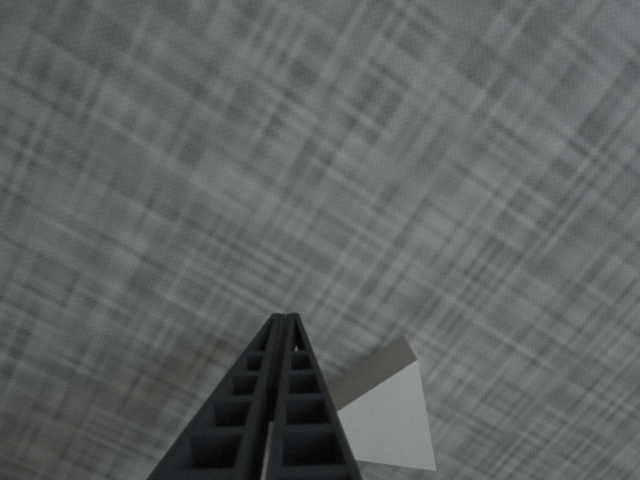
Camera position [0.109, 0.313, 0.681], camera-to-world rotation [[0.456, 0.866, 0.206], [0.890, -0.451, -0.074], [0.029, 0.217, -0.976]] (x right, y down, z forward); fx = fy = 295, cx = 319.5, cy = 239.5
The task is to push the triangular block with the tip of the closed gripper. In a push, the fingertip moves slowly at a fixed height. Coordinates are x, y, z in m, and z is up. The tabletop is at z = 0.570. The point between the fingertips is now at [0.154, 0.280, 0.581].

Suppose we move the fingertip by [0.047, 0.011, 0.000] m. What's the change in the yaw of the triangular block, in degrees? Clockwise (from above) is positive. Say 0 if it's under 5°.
0

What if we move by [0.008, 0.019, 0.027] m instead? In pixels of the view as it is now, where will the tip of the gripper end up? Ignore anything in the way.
[351, 368]
